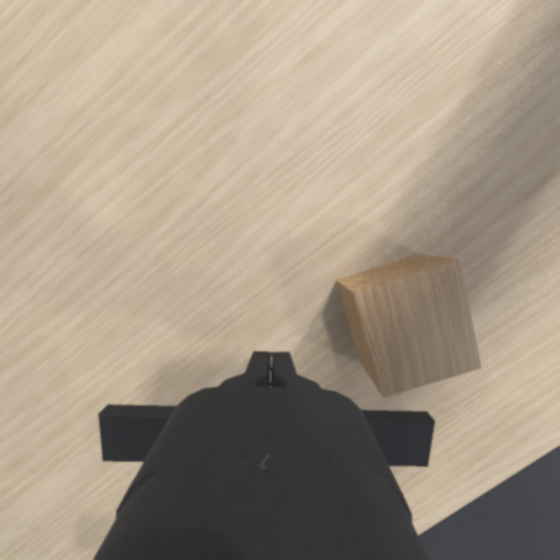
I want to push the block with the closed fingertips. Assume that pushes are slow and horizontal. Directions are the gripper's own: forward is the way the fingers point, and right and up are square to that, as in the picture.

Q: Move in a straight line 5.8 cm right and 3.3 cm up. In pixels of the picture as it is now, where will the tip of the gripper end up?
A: (384, 312)

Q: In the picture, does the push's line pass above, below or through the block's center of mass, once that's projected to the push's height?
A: Above it

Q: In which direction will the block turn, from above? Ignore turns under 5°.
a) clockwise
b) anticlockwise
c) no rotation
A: a

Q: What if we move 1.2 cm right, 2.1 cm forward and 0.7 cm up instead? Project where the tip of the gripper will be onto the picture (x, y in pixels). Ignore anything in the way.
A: (291, 341)
